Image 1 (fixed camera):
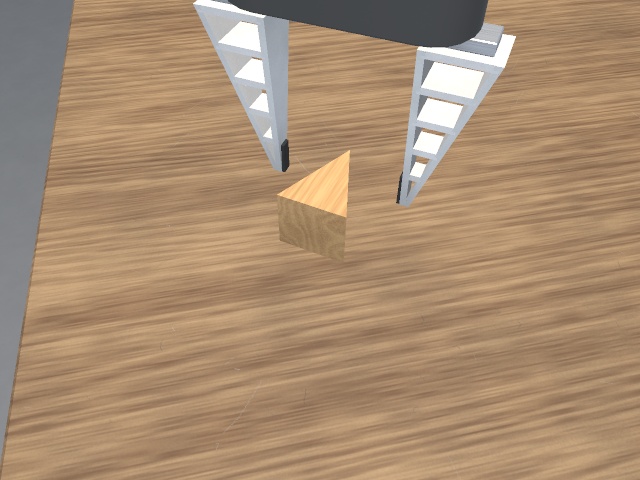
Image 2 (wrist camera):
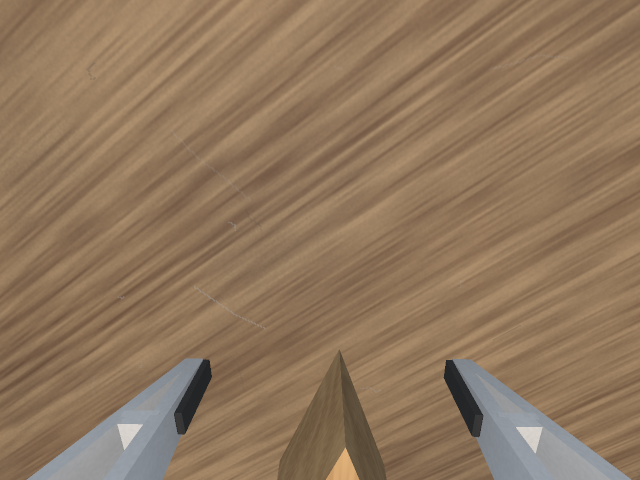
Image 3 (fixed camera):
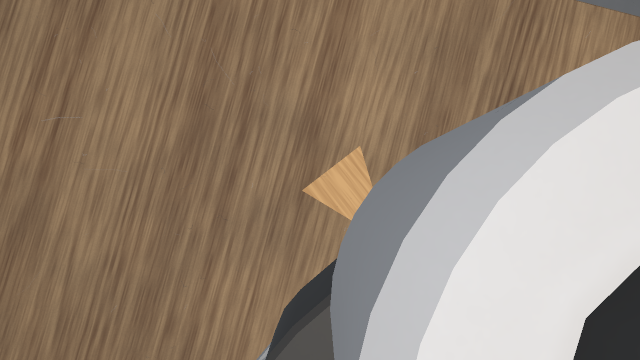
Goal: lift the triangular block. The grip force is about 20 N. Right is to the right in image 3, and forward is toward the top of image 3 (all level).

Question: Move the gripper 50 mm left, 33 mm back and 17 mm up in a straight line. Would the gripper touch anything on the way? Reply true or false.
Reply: true
